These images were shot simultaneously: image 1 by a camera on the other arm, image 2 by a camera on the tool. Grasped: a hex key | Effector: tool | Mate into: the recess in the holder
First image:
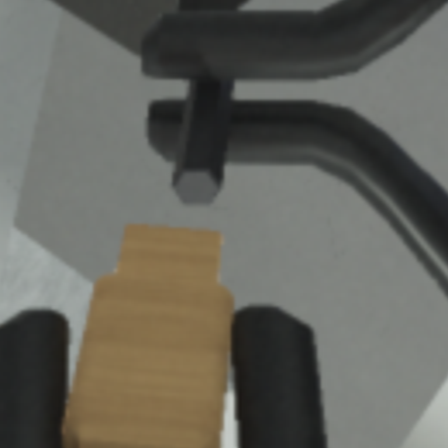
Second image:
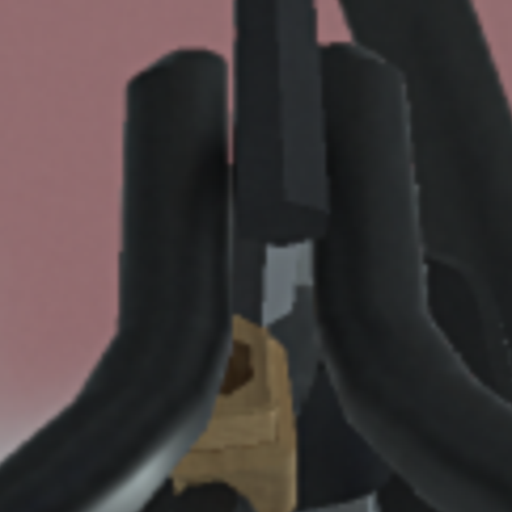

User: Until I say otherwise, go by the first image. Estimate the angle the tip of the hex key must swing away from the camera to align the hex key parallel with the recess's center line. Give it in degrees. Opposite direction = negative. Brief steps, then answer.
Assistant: Tip at (196, 188)
20 mm back along its center line: (211, 83)
If it were straight, that would be at (211, 76)
The difference has a component of 7.2 px farther from the camera
At about 7.76 px/mm, that's 7.2 / 7.76 = 0.9 mm
Its rear end leans asin(0.9 / 20) = 3° that way, so its tip points closer to the camera
=> 3
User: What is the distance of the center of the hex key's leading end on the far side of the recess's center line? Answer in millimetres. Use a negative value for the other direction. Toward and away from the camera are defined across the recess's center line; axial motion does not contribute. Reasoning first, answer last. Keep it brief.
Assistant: The first image: tip at (196, 188), recess at (172, 257)
The second image: tip at (260, 296), recess at (223, 365)
Let g be the gap along the axis, d the offset away from the first image's camera, and s the offset to the right in the first image
s ≈ 1.2 mm
In the first image it looks 6.9 mm out along the axis: 0.66 g - 0.75 d + 0.01 s = 6.9
In the second image it looks 3.1 mm across the axis (right is positive): 1.0 d + 0.07 s = 3.1
Solving: g = 13.9 mm, d = 3.0 mm
=> 3.0
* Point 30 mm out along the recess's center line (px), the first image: (201, 70)
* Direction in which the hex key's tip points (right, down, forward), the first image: [-0.10, 0.61, -0.79]
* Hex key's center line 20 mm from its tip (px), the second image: (268, 152)
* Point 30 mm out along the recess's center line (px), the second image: (203, 176)
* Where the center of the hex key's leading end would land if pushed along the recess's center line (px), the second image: (264, 372)
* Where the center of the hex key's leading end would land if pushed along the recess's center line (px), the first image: (183, 284)
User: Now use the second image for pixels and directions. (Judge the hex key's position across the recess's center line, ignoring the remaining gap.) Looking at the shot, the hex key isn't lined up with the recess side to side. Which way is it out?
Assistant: Right
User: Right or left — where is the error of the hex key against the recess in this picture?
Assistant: Right
